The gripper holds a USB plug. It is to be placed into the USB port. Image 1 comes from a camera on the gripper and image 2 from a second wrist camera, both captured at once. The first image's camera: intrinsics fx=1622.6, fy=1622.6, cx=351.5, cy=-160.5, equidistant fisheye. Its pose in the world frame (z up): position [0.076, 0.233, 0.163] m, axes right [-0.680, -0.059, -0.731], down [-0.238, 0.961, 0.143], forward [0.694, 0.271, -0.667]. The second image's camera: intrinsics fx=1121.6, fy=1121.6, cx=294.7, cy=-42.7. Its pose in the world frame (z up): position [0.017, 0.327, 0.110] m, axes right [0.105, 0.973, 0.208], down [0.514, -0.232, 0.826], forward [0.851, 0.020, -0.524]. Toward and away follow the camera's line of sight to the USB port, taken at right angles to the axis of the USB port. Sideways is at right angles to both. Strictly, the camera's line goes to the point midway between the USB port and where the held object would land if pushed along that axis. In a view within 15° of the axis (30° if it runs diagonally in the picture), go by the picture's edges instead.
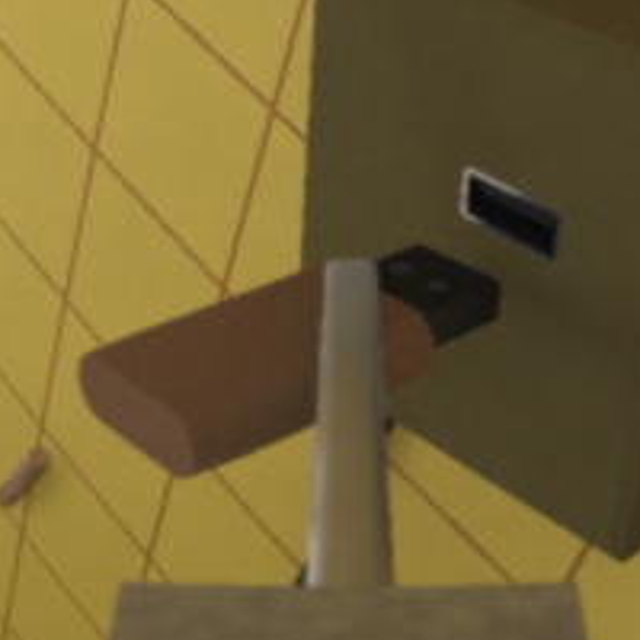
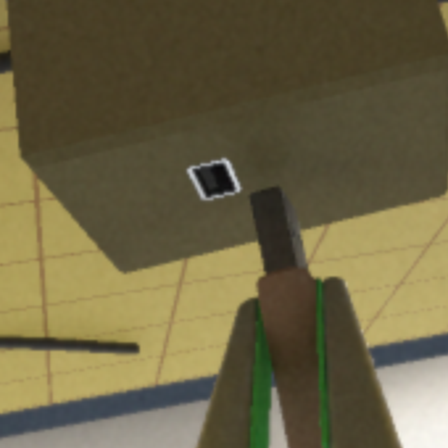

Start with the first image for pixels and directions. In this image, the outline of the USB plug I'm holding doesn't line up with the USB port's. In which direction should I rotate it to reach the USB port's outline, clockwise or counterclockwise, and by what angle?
Clockwise, 5.2°.
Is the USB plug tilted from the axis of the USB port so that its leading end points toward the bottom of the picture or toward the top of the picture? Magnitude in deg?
Down, 1.1 degrees
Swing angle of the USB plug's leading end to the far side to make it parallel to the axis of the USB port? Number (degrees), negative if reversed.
1.2
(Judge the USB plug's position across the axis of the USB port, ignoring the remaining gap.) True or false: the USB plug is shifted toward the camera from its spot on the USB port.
False
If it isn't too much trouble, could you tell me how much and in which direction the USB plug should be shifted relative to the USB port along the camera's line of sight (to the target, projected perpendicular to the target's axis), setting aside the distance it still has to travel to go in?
7 mm toward the camera
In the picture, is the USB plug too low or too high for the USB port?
It's too low in the picture.
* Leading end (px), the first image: [459, 279]
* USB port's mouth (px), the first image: [510, 214]
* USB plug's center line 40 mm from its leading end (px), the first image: [135, 414]
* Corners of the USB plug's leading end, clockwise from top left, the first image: [419, 241], [502, 279], [501, 319], [418, 279]
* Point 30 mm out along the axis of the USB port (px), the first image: [285, 312]
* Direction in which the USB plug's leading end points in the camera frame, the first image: [0.75, -0.14, 0.65]
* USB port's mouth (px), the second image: [215, 180]
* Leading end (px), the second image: [272, 201]
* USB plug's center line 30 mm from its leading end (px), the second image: [319, 422]
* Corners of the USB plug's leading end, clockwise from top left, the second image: [248, 193], [279, 184], [295, 208], [266, 216]
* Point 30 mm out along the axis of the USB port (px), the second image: [254, 397]
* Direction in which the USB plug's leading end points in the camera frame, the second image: [-0.21, -0.84, 0.50]
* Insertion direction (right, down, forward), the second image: [-0.21, -0.83, 0.52]
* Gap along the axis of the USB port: 4 mm
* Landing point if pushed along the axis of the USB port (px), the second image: [266, 173]
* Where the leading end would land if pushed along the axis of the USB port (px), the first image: [487, 266]
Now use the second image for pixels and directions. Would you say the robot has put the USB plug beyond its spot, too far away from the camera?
Yes
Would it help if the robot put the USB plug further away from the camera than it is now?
No
